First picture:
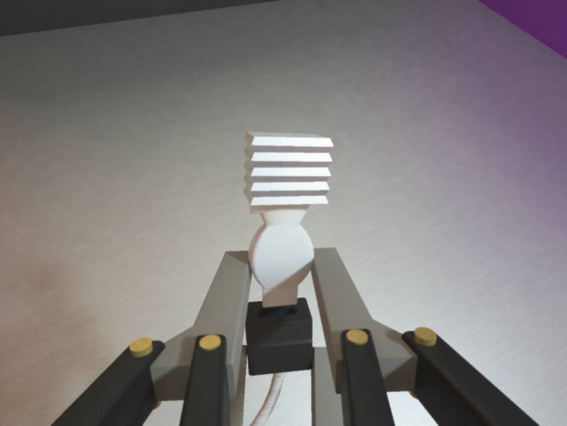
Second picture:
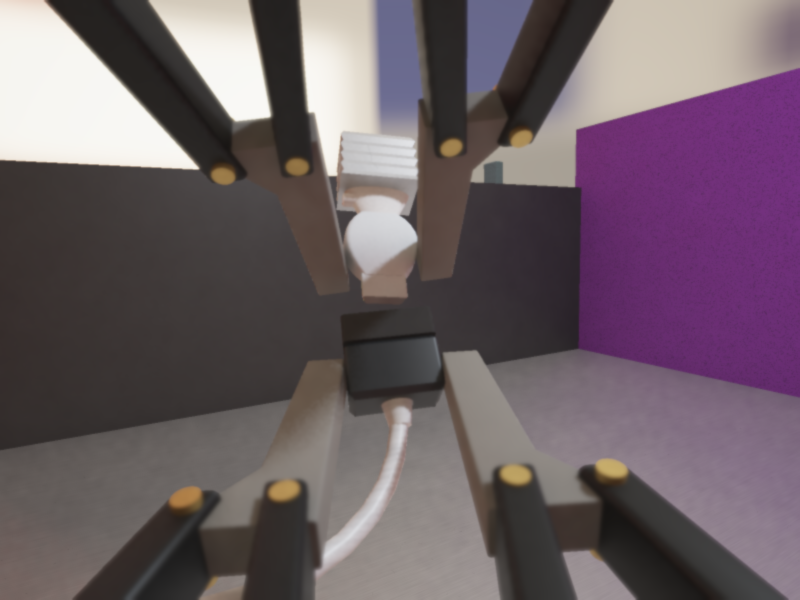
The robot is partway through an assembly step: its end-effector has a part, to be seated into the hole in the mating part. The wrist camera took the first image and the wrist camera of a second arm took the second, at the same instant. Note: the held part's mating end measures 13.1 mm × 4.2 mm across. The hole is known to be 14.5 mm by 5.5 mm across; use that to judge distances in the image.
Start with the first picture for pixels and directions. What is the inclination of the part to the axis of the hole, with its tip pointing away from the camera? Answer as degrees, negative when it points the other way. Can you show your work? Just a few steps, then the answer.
Tip at [278, 302]
50 mm back along its center line: [285, 169]
If it were straight, that would be at [273, 169]
The difference has a component of 0.2 px away from the camera
At about 0.58 px/mm, that's 0.2 / 0.58 = 0.3 mm
Its tail end leans asin(0.3 / 50) = 0° that way
Answer: 0

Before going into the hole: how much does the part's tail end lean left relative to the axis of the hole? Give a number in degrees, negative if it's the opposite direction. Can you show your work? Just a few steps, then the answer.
Tip at [278, 302]
50 mm back along its center line: [285, 169]
If it were straight, that would be at [273, 169]
The difference has a component of 11.4 px right
At about 3.06 px/mm, that's 11.4 / 3.06 = 3.7 mm
Its tail end leans asin(3.7 / 50) = 4° that way, so its tip points left
Answer: -4

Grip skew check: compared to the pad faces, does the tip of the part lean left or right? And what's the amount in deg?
Left, 4°

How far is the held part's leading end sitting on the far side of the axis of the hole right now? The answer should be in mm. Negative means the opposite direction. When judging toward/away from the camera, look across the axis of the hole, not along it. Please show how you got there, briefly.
The first picture: tip at [278, 302], hole at [277, 310]
The second picture: tip at [384, 300], hole at [384, 323]
Let g be the gap along the axis, d the offset away from the first picture's camera, and s the offset to the right in the first picture
s ≈ 0.7 mm
In the first picture it looks 2.6 mm out along the axis: 0.83 g + 0.56 d = 2.6
In the second picture it looks 6.5 mm out along the axis: 0.88 g - 0.47 d - 0.02 s = 6.5
Solving: g = 5.5 mm, d = -3.5 mm
Answer: -3.5
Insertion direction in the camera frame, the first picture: [0.03, 0.95, 0.31]
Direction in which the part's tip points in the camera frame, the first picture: [-0.05, 0.95, 0.30]
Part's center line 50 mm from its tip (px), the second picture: [375, 174]
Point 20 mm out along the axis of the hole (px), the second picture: [376, 266]
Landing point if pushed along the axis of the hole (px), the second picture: [386, 317]
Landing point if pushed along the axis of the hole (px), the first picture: [279, 315]
